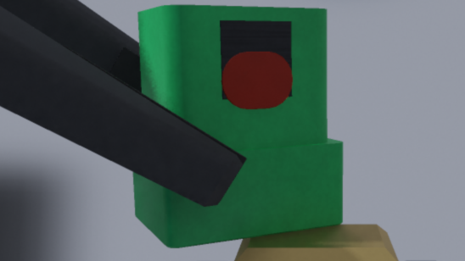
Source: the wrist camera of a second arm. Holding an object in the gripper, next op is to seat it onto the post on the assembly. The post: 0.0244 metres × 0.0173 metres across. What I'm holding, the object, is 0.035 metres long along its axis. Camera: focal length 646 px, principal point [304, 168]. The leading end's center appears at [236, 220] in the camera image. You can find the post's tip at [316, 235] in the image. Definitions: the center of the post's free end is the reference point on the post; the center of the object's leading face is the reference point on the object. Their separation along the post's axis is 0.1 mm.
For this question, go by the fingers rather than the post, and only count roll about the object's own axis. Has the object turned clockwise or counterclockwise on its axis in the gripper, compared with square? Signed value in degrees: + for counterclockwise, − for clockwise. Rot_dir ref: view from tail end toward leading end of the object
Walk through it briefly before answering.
Across its leading end, its midline runs from [149, 231] to [314, 210]
Square in the fingers, that would run from [149, 220] to [324, 219]
So it's rolled about 28° counterclockwise
Final answer: +28

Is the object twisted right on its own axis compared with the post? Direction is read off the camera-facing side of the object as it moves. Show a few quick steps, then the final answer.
Across its leading end, its midline runs from [149, 231] to [314, 210]
Matched to the post, that would run from [149, 220] to [324, 219]
So it's rolled about 28° right
Final answer: yes

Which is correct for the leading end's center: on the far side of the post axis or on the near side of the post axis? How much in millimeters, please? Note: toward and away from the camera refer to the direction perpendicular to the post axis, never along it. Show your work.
Leading end at [236, 220], post at [316, 235]
Gap along the axis ≈ 0.1 mm
Pushed straight on, it lands at [236, 220]
Its miss has a component of 16.0 px to the far side
Scale that way ≈ 1.6 px/mm
Offset = 16.0 / 1.6 = 10.0 mm
Final answer: 10.0 mm to the far side

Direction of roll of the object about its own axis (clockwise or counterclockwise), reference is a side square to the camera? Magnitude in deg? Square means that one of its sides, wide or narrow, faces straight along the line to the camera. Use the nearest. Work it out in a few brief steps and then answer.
Across its leading end, its midline runs from [149, 231] to [314, 210]
Square to the camera, that would run from [147, 223] to [323, 217]
So it's rolled about 21° counterclockwise
Final answer: 21 degrees counterclockwise
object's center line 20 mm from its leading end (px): [233, 103]
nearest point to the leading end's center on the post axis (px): [316, 234]
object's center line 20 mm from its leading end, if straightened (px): [233, 103]
